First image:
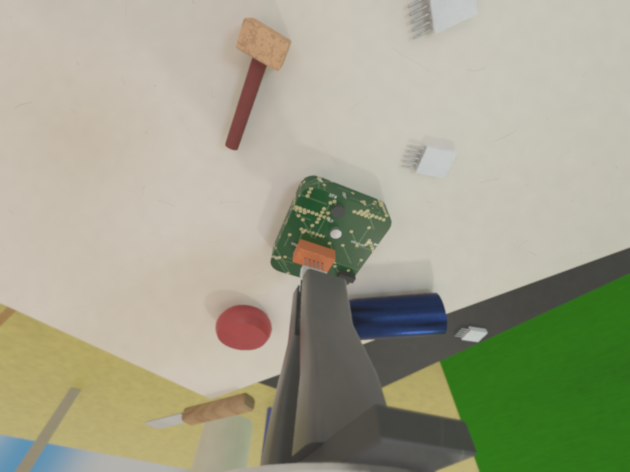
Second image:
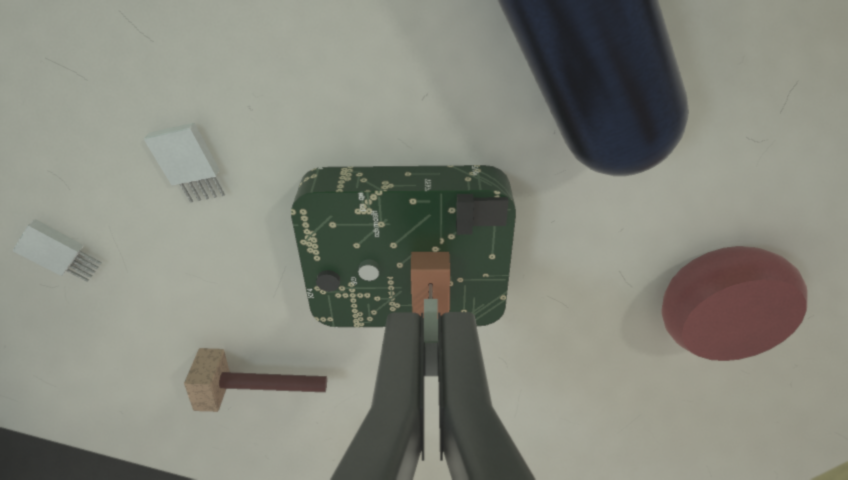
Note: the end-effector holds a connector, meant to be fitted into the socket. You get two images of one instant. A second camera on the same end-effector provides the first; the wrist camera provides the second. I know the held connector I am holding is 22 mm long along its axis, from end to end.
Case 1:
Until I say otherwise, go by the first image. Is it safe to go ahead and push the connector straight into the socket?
Yes. It's lined up and straight, so guide it straight in.
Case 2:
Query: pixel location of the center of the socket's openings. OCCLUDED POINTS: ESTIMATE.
(314, 261)
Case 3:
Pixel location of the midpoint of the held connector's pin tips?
(314, 261)
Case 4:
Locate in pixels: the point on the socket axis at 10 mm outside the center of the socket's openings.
(313, 274)
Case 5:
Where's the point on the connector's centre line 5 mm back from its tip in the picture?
(313, 267)
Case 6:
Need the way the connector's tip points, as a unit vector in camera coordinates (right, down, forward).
[0.00, -0.61, 0.79]
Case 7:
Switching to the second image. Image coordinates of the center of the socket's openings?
(430, 298)
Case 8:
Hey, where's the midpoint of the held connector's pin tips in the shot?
(430, 298)
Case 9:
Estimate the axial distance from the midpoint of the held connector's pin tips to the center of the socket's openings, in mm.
0.1 mm
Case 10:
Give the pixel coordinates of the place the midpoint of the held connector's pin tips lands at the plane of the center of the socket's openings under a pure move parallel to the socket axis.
(430, 298)
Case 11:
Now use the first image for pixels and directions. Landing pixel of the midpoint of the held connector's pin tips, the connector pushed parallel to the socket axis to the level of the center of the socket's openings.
(314, 261)
